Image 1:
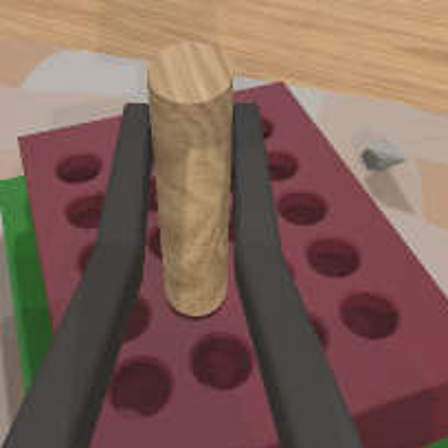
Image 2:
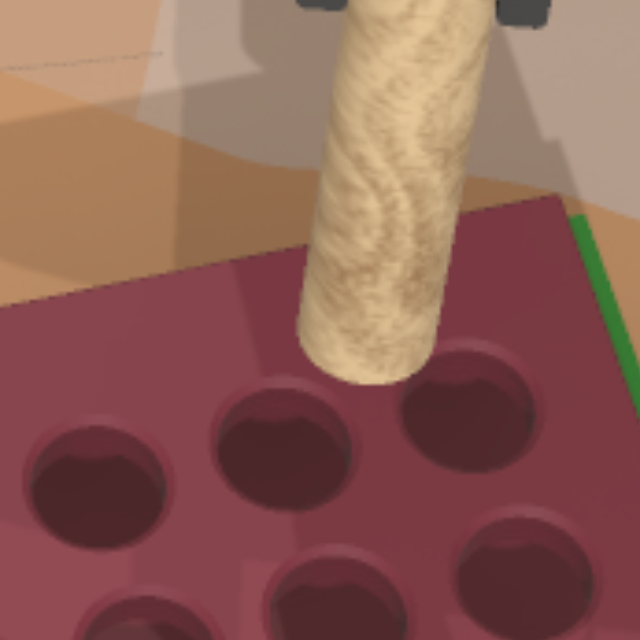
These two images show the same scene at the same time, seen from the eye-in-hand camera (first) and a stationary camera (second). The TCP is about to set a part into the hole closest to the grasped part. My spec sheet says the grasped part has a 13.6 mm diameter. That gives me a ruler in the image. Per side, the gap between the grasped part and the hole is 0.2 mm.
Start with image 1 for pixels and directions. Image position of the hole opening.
(221, 360)

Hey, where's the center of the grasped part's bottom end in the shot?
(196, 286)

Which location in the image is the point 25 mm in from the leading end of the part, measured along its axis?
(194, 222)

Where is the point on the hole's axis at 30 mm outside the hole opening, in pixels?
(221, 273)

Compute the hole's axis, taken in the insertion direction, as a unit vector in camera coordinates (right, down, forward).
[0.01, 0.86, 0.52]

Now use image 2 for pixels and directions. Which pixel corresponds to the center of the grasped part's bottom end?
(366, 331)

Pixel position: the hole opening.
(285, 443)

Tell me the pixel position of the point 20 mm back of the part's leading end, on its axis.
(388, 197)

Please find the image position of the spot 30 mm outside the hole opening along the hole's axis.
(313, 305)

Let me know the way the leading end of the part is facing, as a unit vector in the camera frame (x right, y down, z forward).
[-0.04, 0.66, 0.75]

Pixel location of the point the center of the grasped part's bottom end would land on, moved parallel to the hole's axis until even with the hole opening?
(339, 450)

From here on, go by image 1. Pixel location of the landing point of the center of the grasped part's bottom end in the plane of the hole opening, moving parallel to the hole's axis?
(198, 359)

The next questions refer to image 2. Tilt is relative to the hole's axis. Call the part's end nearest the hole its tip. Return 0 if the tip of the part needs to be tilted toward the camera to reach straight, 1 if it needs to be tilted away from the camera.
1

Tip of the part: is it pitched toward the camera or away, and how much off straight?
Toward, 11°

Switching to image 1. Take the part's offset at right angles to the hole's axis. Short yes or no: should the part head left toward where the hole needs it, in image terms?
No

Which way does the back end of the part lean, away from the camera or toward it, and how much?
Toward the camera, 12 degrees.

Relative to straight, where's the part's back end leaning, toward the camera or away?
It's leaning toward the camera.
